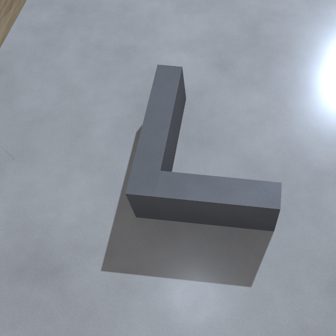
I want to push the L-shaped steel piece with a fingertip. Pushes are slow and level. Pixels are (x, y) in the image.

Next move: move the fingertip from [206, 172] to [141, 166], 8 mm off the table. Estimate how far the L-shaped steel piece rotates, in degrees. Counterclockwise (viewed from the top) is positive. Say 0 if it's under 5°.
0
